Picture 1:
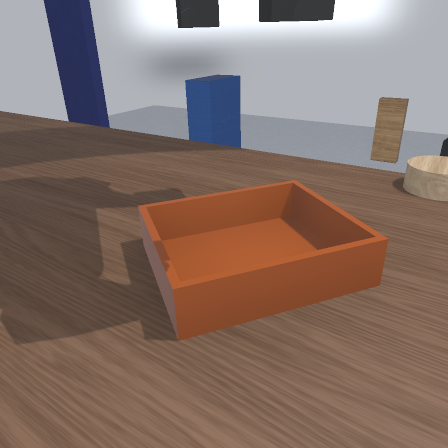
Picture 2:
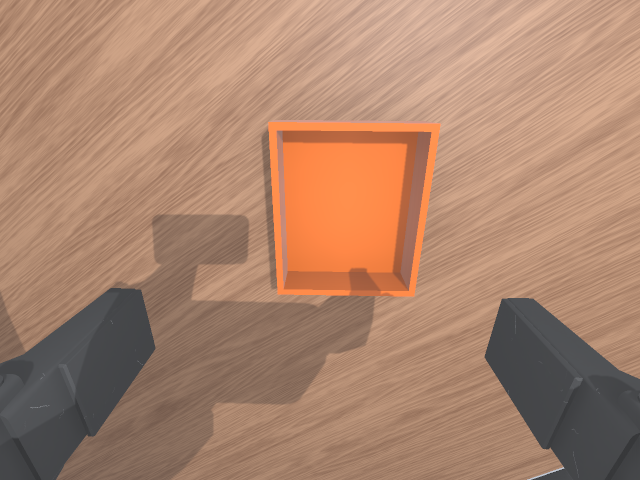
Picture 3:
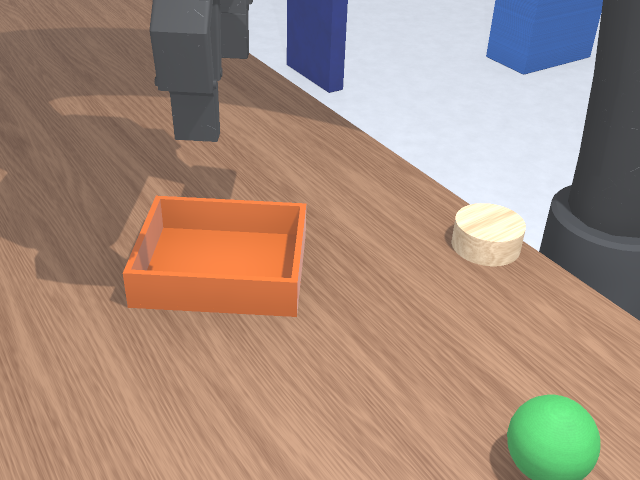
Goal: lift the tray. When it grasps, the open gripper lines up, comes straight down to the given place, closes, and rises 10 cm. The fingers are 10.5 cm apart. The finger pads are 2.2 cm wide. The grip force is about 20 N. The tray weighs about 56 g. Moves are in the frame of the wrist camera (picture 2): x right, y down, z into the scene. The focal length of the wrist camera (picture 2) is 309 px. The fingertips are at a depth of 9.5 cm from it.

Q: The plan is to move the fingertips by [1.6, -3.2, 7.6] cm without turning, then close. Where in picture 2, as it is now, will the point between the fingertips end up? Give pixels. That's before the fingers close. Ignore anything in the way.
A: [349, 228]

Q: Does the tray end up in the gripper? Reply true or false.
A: false

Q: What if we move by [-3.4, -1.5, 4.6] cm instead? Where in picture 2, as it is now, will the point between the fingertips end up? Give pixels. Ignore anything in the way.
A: [246, 264]

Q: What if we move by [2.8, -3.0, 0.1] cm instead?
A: [410, 225]

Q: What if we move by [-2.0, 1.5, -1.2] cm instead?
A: [244, 392]

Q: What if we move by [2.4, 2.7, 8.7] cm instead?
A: [360, 329]

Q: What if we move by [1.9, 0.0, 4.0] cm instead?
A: [362, 299]

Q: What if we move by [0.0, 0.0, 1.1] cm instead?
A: [320, 315]

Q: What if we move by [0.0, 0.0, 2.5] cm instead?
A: [320, 306]
